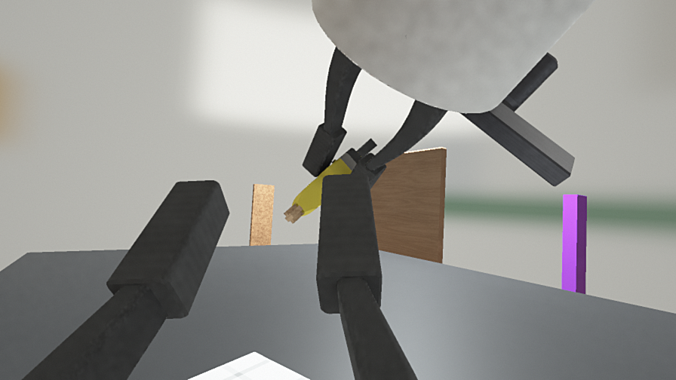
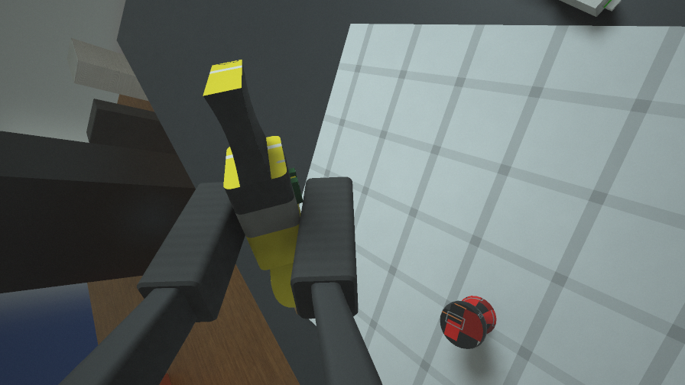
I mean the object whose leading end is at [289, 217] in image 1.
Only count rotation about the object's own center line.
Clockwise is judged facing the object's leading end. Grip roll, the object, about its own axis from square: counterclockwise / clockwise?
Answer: clockwise
